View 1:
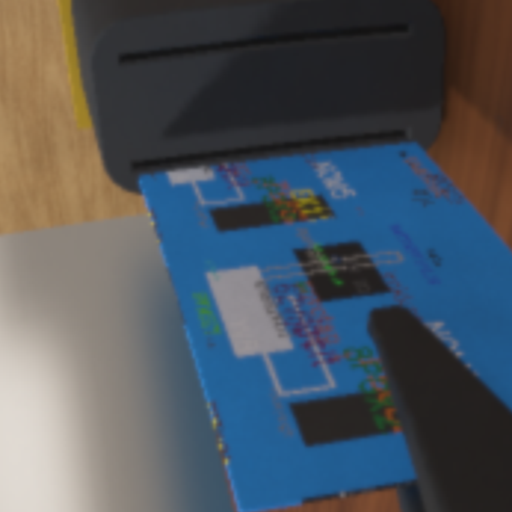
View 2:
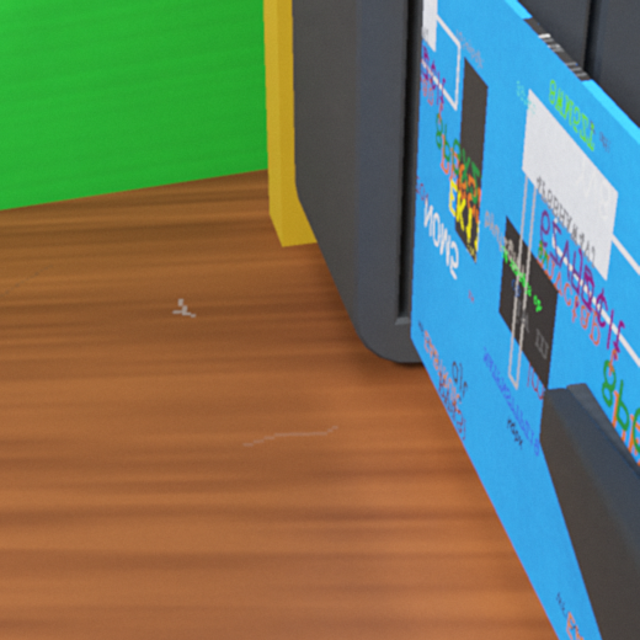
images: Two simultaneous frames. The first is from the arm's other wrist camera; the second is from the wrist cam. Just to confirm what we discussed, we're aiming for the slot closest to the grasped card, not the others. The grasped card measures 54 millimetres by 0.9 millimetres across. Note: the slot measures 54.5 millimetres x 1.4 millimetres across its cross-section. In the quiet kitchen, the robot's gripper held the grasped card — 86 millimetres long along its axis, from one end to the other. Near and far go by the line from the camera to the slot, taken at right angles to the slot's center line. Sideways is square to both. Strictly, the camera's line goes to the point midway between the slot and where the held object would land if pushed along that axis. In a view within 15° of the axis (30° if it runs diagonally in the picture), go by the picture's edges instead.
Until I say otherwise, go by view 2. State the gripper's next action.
It's lined up and straight, so push it straight in.
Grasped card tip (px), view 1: (281, 159)
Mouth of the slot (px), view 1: (275, 148)
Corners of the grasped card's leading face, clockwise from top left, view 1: (145, 174), (408, 142), (408, 147), (146, 179)
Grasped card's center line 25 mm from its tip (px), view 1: (320, 222)
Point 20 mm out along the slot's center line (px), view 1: (304, 195)
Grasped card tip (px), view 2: (421, 145)
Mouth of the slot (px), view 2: (410, 130)
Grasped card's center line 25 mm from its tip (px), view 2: (482, 241)
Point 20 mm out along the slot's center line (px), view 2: (455, 201)
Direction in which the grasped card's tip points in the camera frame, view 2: [-0.03, -0.59, 0.80]
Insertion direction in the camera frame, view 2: [-0.03, -0.59, 0.81]
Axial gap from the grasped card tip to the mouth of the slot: 5.1 mm
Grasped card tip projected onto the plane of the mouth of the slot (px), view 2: (411, 128)
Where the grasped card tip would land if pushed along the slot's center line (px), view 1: (274, 148)
